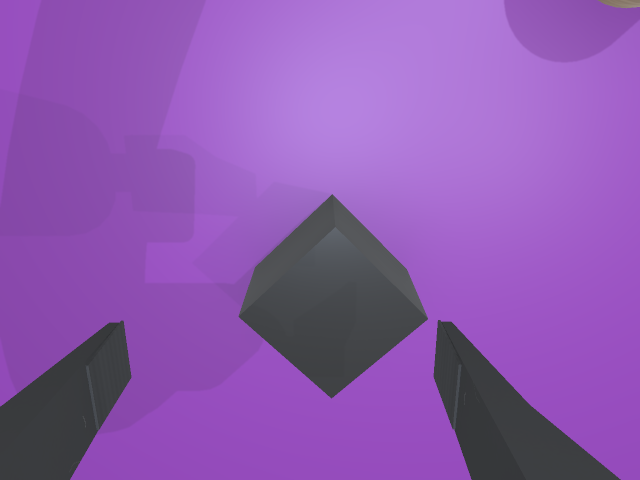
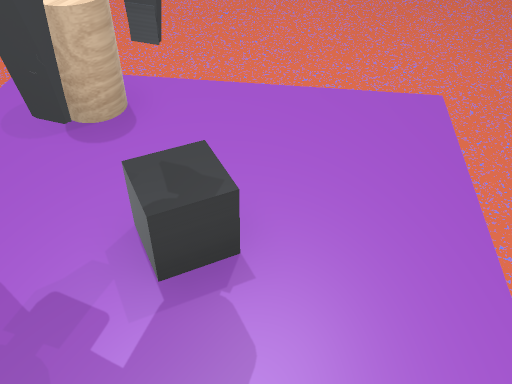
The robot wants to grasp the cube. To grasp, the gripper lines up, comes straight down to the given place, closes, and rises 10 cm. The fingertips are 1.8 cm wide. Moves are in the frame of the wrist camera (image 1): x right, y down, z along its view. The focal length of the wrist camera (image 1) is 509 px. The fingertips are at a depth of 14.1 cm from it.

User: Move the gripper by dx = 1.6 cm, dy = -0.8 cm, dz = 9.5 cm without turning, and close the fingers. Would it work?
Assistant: Yes

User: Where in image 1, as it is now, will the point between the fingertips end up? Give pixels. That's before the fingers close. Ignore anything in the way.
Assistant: (332, 286)
